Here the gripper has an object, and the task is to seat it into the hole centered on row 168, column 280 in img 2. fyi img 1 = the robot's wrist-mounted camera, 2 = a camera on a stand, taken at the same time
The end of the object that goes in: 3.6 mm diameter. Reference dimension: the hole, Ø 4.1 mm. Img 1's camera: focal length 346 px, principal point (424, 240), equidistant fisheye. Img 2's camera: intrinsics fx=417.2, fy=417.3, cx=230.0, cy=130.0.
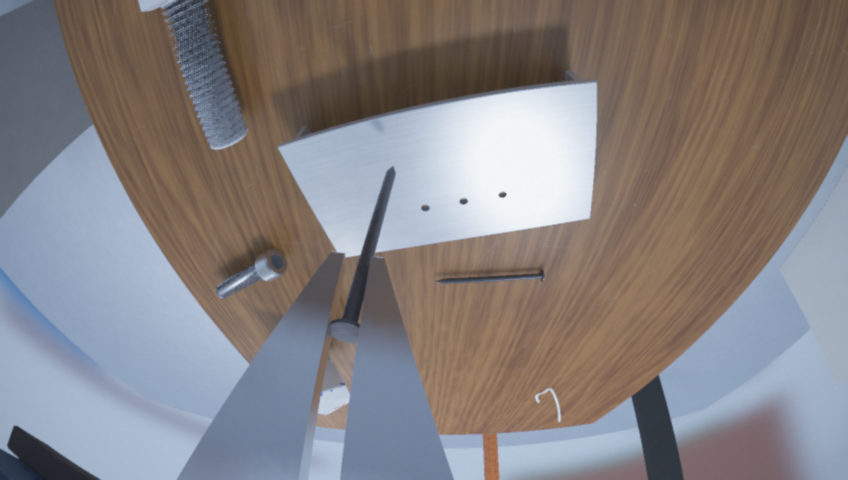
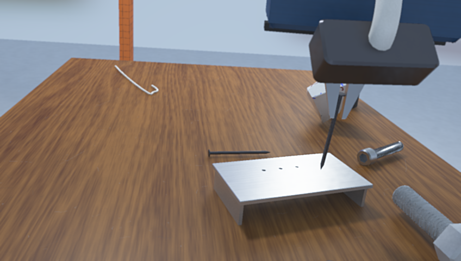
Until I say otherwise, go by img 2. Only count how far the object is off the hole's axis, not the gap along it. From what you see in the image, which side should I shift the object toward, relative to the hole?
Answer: The left

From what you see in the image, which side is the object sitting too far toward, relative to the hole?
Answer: The right

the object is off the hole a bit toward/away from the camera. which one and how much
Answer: toward, 14.6 mm

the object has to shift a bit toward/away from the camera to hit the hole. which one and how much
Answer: away, 14.6 mm

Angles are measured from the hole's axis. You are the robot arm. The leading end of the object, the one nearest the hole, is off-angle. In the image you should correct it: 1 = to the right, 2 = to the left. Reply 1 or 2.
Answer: 1

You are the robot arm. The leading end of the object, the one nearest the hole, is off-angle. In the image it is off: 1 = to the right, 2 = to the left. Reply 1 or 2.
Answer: 2

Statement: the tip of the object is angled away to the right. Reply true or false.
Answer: false

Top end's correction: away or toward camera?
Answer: away
